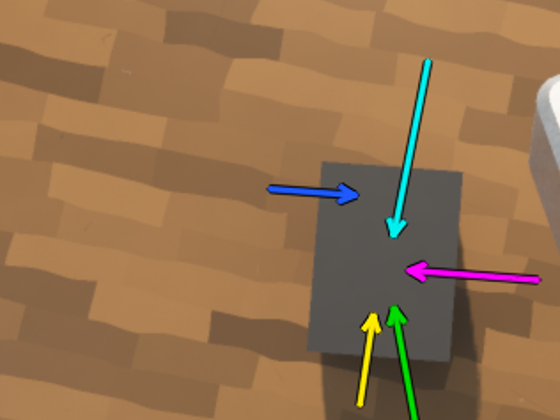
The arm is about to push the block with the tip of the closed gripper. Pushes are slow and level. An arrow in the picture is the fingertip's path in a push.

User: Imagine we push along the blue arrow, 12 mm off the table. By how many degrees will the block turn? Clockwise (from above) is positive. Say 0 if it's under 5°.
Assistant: 26
